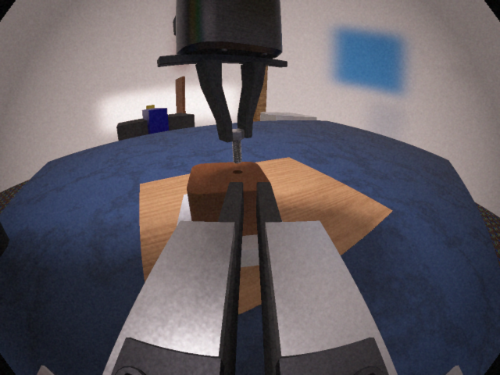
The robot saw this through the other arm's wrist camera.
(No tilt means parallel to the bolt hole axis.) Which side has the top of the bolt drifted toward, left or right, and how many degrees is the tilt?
Left, 3°
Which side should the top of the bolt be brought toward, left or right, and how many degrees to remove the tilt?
Right, 3°
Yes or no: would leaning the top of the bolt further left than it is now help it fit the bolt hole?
no
